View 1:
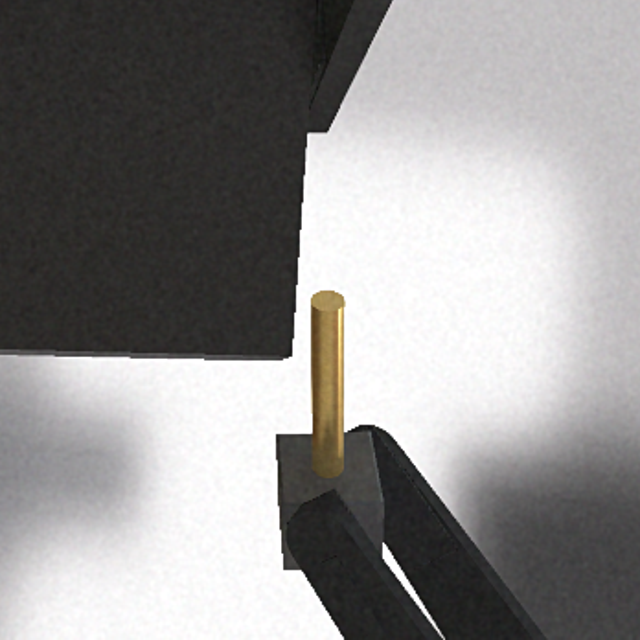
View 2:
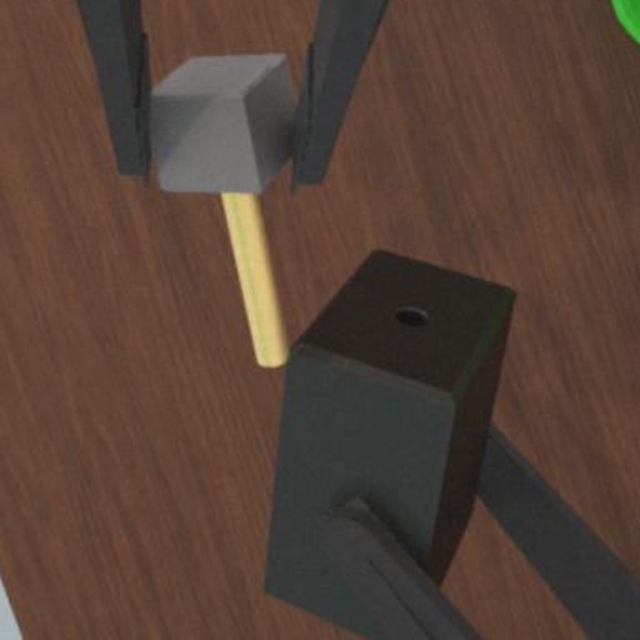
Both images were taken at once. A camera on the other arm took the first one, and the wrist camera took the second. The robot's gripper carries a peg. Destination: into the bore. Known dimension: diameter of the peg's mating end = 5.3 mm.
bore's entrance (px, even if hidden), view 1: (136, 316)
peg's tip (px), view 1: (327, 300)
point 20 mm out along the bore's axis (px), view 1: (131, 445)
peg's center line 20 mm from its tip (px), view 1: (327, 400)
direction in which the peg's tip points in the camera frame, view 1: [-0.06, -0.89, -0.45]
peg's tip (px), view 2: (273, 357)
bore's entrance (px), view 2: (411, 316)
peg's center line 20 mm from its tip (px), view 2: (251, 250)
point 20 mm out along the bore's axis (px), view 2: (427, 218)
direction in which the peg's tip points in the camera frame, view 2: [0.19, 0.91, 0.37]
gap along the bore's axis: 3.1 mm
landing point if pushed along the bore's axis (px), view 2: (271, 372)
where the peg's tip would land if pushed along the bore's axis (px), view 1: (329, 281)

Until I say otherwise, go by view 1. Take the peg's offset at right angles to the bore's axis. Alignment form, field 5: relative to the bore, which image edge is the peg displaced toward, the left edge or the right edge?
Right edge

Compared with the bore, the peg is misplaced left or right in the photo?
Right

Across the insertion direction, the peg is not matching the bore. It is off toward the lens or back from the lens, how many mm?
Back from the lens, 17.2 mm.

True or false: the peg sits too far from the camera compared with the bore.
True

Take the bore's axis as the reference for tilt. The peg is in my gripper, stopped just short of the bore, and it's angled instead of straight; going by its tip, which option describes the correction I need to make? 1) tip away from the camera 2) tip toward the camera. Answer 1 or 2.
1

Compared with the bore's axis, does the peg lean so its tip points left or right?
left

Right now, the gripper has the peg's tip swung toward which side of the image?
Left
